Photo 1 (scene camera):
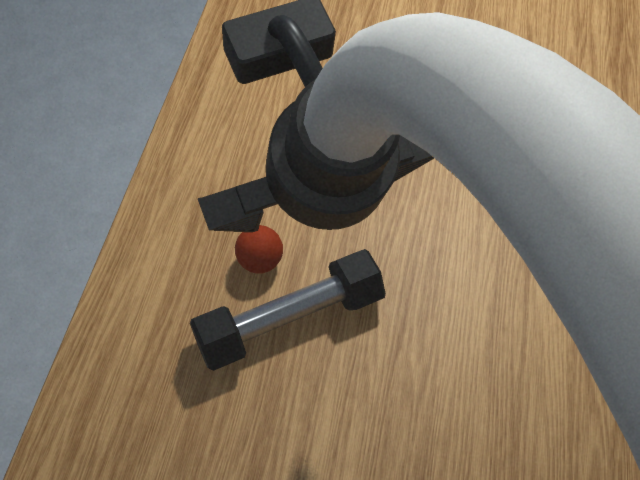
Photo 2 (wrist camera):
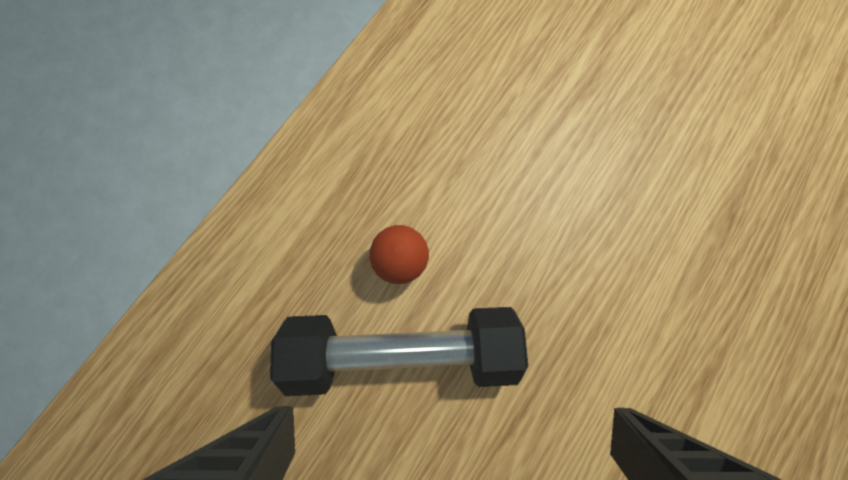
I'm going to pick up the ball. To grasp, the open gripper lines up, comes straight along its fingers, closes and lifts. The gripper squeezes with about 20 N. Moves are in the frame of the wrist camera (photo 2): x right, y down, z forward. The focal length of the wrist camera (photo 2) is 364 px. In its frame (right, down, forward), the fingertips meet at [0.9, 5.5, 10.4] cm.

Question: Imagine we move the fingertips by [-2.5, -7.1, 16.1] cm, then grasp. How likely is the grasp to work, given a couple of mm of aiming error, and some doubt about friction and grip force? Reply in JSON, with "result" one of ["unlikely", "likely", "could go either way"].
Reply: {"result": "unlikely"}

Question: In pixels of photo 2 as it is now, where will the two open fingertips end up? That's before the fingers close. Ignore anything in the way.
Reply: [338, 217] and [464, 218]

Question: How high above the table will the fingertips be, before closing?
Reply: 3.6 cm
